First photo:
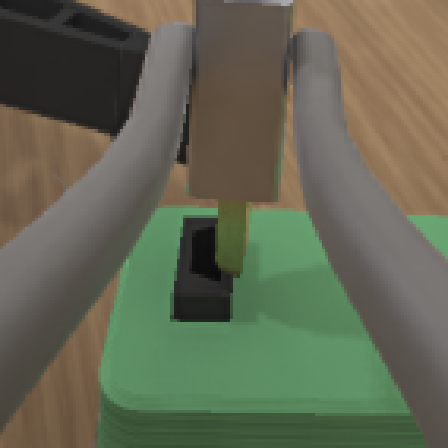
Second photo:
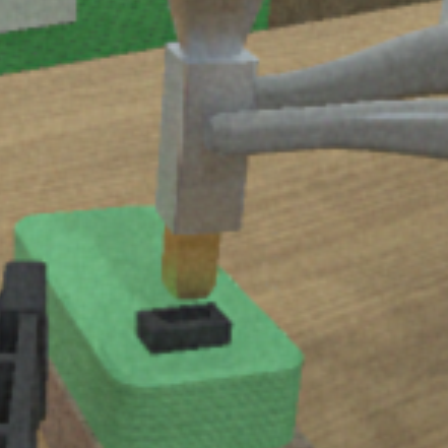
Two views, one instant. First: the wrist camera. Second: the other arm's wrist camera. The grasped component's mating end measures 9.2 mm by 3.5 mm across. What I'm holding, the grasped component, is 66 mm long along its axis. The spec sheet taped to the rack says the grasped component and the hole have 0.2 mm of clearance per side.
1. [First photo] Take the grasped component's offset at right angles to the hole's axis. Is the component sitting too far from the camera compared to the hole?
No
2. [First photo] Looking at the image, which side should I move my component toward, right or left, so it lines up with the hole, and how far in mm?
Left, 3 mm
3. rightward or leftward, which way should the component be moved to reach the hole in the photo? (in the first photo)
leftward
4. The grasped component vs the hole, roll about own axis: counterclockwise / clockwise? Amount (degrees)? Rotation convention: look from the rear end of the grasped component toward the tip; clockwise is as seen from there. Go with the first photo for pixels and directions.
clockwise, 5 degrees
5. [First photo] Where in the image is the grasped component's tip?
(232, 257)
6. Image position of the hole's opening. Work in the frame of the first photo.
(206, 251)
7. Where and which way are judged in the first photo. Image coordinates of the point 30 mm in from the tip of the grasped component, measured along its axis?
(244, 45)
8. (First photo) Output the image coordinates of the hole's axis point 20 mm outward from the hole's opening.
(214, 116)
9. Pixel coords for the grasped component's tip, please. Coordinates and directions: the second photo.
(191, 296)
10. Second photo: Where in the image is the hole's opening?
(184, 314)
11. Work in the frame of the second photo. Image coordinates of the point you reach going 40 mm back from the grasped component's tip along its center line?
(212, 41)
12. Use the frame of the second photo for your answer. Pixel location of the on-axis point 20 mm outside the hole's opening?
(193, 192)
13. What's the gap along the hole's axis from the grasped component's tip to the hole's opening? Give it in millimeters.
1 mm
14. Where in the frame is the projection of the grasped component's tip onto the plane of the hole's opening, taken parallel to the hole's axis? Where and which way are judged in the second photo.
(190, 304)
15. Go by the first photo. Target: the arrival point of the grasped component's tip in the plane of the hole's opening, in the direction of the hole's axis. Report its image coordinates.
(231, 266)
